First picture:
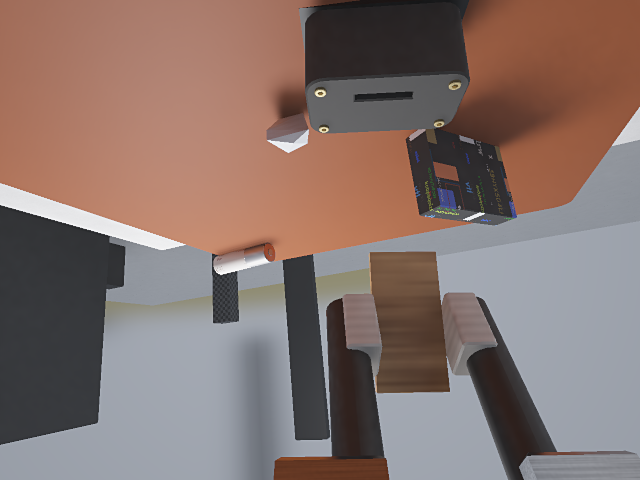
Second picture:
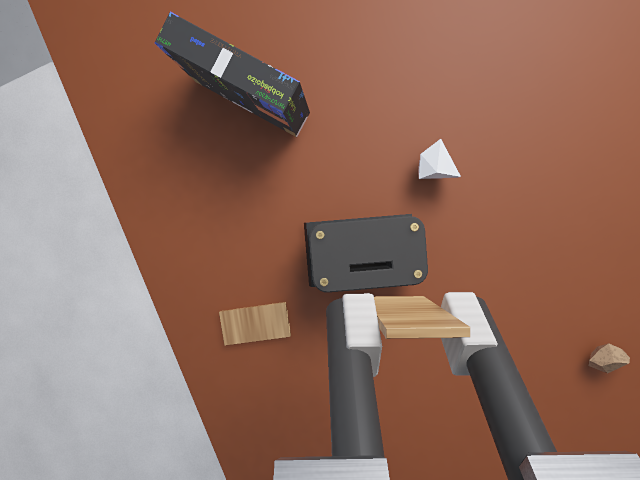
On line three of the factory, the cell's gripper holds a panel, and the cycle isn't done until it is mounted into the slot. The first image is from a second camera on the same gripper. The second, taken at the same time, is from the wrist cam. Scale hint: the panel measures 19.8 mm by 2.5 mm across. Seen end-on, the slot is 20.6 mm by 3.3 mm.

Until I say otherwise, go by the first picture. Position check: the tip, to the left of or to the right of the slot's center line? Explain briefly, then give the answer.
Tip at (401, 252), slot at (383, 96)
Gap along the axis ≈ 58.6 mm
Pushed straight in, it lands at (389, 88)
Its miss has a component of 5.8 px right
Scale that way ≈ 2.91 px/mm
Offset = 5.8 / 2.91 = 2.0 mm
Answer: Right
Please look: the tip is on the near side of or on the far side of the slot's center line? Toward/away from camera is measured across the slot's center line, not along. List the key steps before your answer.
Tip at (401, 252), slot at (383, 96)
Gap along the axis ≈ 58.6 mm
Pushed straight in, it lands at (389, 88)
Its miss has a component of 7.8 px to the near side
Scale that way ≈ 1.8 px/mm
Offset = 7.8 / 1.8 = 4.3 mm
Answer: Near side
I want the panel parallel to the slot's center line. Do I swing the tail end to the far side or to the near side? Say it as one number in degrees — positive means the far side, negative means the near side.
0
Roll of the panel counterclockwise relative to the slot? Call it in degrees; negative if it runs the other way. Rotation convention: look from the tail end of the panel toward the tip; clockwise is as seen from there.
-4
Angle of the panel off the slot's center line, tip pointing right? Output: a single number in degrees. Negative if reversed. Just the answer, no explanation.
0
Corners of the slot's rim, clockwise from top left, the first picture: (355, 95), (413, 92), (412, 98), (354, 101)
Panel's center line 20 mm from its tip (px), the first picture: (407, 320)
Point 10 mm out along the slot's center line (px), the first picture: (385, 121)
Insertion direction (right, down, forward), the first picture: [-0.01, -0.96, 0.28]
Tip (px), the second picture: (393, 300)
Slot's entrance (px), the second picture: (371, 267)
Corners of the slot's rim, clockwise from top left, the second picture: (349, 265), (391, 261), (392, 268), (350, 272)
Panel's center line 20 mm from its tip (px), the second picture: (408, 313)
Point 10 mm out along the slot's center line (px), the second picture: (374, 269)
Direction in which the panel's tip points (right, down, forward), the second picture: [-0.01, -0.04, 1.00]
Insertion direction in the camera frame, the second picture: [-0.01, -0.04, 1.00]
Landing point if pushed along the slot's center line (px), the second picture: (369, 276)
